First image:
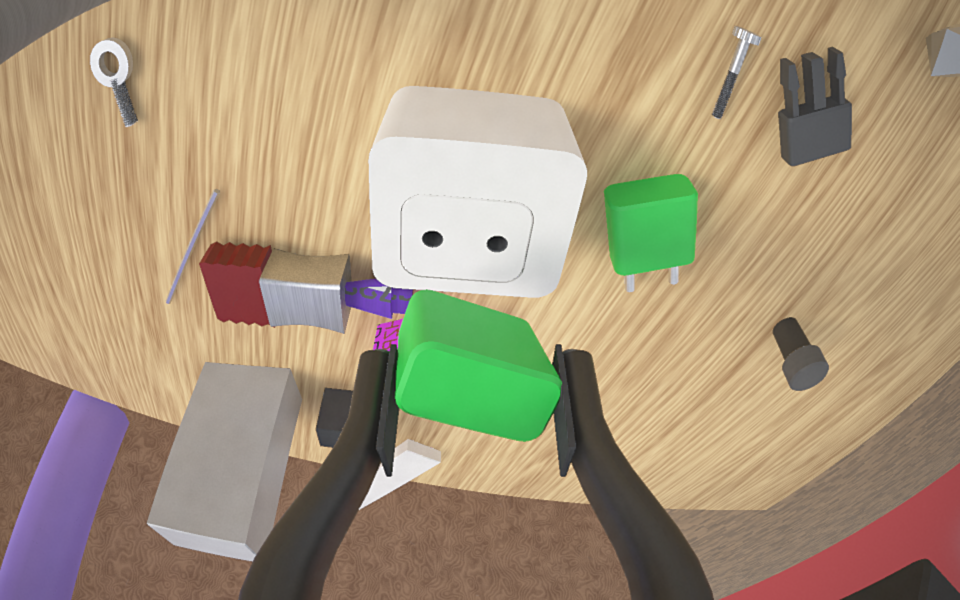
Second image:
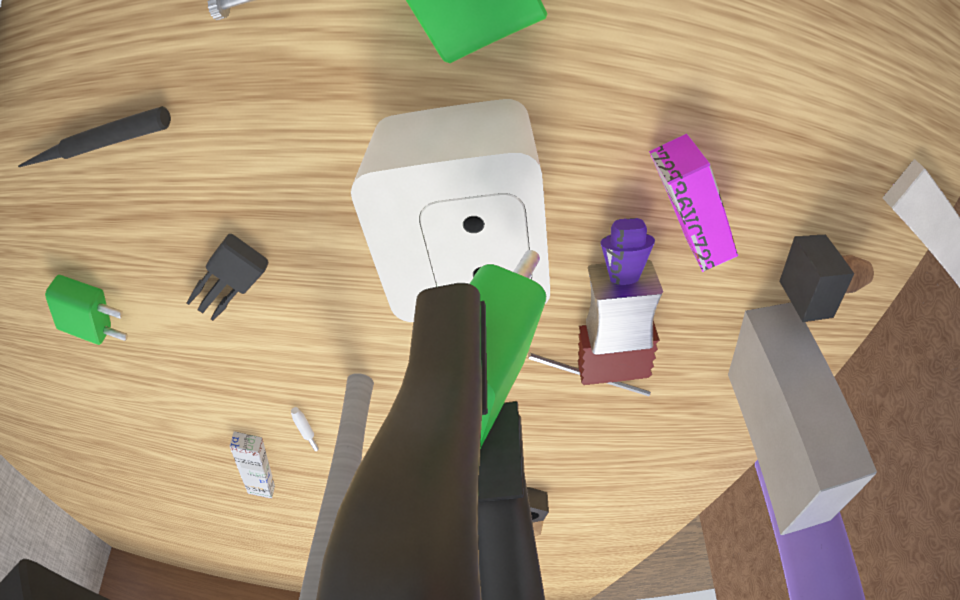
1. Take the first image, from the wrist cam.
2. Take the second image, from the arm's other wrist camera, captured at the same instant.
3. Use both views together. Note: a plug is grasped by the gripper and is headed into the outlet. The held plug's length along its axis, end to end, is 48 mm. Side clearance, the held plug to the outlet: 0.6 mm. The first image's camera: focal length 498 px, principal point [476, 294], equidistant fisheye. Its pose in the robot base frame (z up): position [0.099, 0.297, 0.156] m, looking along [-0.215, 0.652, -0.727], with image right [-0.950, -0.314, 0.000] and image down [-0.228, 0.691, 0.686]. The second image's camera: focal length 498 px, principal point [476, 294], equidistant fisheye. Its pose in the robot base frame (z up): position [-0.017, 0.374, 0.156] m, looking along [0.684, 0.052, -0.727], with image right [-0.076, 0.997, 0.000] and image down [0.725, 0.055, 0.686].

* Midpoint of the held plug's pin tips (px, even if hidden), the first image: [460, 311]
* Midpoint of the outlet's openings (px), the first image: [464, 241]
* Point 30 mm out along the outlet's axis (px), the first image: [462, 315]
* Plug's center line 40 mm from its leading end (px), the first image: [477, 380]
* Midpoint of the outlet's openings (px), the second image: [478, 250]
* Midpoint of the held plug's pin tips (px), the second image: [525, 281]
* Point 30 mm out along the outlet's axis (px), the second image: [478, 324]
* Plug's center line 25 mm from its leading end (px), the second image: [488, 344]
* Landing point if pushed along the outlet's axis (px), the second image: [521, 245]
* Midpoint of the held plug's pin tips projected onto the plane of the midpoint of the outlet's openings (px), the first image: [461, 274]
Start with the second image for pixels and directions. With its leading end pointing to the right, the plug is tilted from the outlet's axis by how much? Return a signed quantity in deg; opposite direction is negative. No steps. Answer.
24.3
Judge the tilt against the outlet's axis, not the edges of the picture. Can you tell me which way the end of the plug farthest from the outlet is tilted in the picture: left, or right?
Left
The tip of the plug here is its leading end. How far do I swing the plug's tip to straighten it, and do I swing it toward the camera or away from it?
3.4°, toward the camera
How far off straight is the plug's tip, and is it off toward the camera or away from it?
3.4°, away from the camera
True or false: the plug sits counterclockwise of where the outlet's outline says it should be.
False.
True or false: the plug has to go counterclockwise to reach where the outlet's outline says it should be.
True.
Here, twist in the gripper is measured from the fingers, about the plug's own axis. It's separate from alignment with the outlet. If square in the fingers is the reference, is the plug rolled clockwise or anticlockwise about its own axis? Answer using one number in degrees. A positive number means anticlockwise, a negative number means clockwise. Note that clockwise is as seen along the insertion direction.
-21.0
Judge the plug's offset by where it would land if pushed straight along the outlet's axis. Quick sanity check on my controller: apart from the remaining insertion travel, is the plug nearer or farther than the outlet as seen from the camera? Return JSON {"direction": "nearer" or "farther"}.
{"direction": "nearer"}
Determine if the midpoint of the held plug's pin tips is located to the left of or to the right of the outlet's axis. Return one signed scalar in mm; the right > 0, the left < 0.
12.8
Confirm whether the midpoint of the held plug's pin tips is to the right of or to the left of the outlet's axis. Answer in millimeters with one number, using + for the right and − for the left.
12.8
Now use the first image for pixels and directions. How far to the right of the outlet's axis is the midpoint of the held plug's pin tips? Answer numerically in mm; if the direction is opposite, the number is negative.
-0.8
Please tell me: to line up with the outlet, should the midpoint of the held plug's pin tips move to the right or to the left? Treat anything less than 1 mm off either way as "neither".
neither
